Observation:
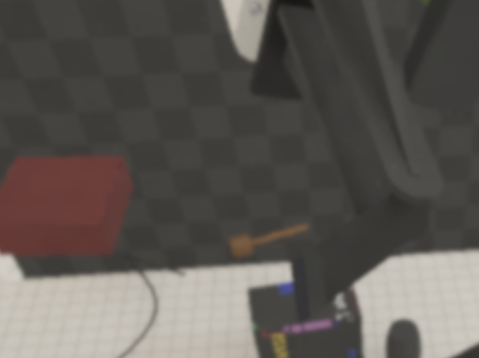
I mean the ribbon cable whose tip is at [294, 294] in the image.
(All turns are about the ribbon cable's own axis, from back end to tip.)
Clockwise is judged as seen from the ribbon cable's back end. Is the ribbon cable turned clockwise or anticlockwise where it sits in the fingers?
Clockwise

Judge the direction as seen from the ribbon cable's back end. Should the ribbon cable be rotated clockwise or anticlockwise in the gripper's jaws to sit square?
Anticlockwise

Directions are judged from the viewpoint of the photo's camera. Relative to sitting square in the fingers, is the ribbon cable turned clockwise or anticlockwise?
Anticlockwise
